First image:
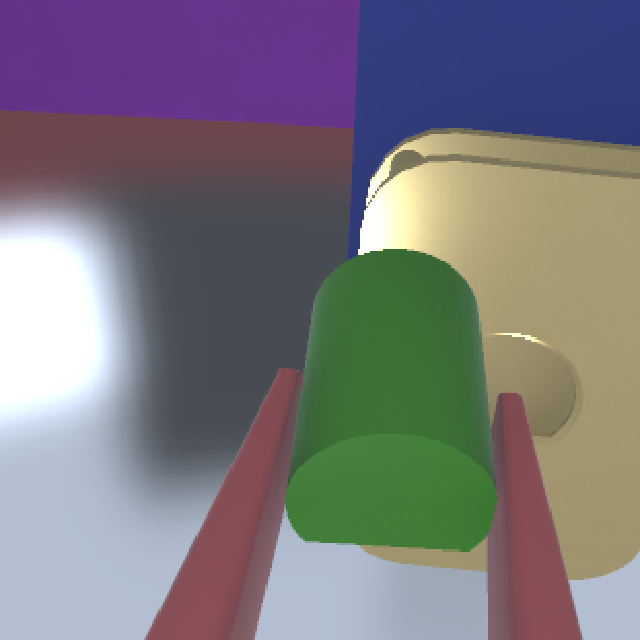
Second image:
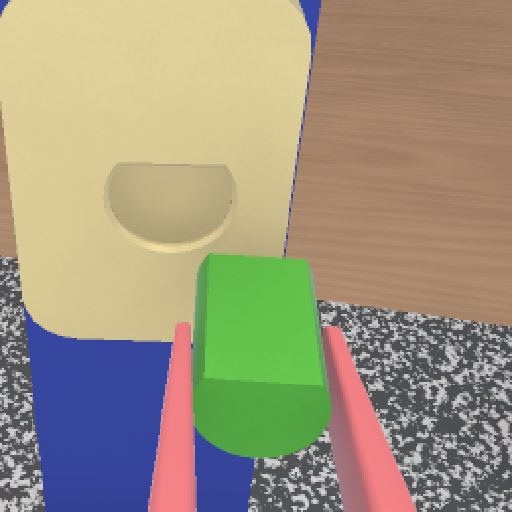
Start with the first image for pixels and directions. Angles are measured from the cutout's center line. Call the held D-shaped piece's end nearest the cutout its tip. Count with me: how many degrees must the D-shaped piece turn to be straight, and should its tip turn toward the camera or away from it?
2 degrees, away from the camera.
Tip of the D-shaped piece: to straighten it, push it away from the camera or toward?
Away
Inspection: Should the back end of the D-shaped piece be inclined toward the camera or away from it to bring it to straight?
The back end should be inclined 2° toward the camera.
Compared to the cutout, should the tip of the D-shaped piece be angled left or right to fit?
Right.
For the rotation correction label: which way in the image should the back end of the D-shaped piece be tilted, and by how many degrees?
Left, 3°
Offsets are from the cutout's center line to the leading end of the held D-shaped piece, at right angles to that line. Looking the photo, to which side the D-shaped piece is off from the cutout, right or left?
Left
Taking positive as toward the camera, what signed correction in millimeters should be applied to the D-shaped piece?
-18 mm
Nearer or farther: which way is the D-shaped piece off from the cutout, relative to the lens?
Nearer
